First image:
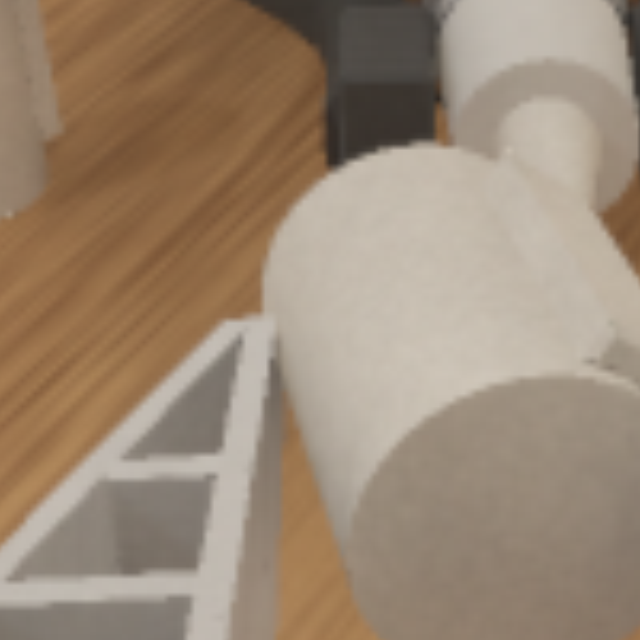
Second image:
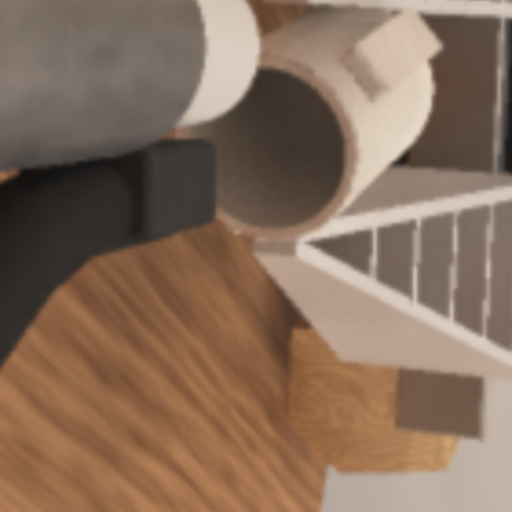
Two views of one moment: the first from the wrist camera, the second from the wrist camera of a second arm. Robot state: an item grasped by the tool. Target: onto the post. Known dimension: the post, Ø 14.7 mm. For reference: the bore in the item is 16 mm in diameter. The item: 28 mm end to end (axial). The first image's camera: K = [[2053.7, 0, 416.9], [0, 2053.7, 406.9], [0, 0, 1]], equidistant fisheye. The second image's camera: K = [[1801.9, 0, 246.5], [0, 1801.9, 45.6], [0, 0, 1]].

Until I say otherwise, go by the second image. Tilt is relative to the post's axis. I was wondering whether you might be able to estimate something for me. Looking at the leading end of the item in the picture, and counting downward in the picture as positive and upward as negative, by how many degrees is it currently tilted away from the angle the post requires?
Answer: +12°
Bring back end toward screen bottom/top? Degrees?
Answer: Toward screen bottom, 12°
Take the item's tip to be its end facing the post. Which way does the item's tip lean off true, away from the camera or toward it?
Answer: Away
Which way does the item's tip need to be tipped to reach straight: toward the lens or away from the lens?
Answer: Toward the lens, by 2°.
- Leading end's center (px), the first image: (410, 281)
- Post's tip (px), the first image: (558, 216)
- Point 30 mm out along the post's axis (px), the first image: (599, 473)
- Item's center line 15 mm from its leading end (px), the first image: (467, 404)
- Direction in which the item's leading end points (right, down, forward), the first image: [-0.21, -0.51, 0.84]
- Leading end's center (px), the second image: (265, 148)
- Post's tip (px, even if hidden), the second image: (230, 46)
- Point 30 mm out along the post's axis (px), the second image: (327, 46)
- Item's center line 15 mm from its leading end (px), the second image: (314, 111)
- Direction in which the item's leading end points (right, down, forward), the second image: [-0.34, 0.20, -0.92]
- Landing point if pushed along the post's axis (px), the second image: (233, 154)
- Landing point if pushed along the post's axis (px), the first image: (408, 215)
